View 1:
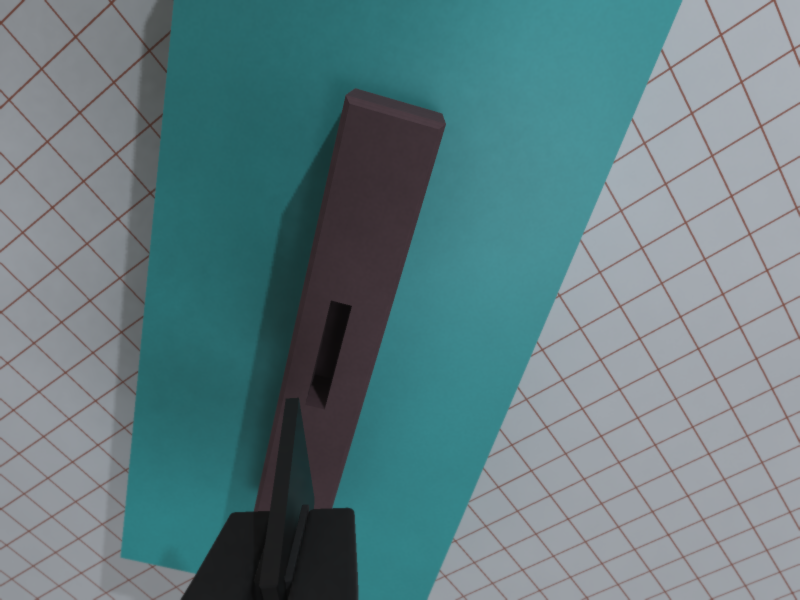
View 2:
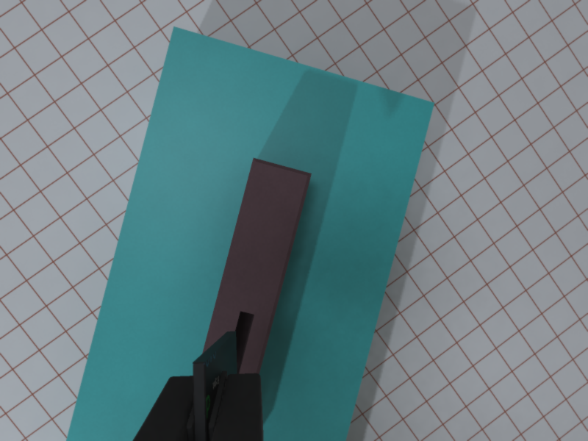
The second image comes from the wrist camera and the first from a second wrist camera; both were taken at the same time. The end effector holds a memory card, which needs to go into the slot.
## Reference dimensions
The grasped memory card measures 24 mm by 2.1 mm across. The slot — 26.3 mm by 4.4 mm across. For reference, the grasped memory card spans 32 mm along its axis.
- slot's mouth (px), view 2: [236, 354]
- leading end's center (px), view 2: [233, 382]
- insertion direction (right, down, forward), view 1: [0.03, -0.41, 0.91]
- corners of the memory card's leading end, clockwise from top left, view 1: [285, 397], [299, 396], [314, 497], [303, 498]
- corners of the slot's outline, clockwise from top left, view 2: [240, 311], [254, 314], [232, 398], [218, 394]
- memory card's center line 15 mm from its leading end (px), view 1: [293, 526]
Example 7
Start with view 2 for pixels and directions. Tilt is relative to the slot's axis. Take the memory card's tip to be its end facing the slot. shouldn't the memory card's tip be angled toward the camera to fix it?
yes
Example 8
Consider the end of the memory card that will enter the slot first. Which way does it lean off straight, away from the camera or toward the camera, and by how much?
Away from the camera, 6.1°
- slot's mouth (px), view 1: [327, 357]
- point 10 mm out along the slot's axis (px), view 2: [234, 366]
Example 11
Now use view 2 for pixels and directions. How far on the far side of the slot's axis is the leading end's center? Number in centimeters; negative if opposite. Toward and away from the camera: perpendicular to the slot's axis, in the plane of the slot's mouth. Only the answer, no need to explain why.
-0.28
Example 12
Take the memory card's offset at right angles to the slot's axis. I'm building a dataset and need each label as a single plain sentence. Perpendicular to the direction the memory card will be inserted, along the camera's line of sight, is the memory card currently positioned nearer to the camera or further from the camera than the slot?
It is positioned nearer to the camera.
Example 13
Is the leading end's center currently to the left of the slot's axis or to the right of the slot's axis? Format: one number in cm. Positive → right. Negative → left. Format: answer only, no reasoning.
+0.03
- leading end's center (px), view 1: [301, 451]
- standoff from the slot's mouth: 2.72 cm
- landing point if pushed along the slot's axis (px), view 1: [324, 368]
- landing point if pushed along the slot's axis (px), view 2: [238, 345]
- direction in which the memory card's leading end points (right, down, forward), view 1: [-0.07, -0.52, 0.85]
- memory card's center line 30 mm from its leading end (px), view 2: [203, 432]
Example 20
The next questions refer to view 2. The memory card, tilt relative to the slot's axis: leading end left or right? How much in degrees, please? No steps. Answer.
right, 7.0°
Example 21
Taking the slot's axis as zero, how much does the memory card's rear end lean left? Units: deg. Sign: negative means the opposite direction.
+7.0
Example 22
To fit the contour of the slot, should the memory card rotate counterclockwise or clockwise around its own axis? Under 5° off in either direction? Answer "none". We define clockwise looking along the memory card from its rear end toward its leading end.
clockwise
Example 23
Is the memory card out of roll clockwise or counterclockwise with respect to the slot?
counterclockwise
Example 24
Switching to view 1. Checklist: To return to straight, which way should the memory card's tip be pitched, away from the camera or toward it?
The tip should be pitched 5.2° away from the camera.
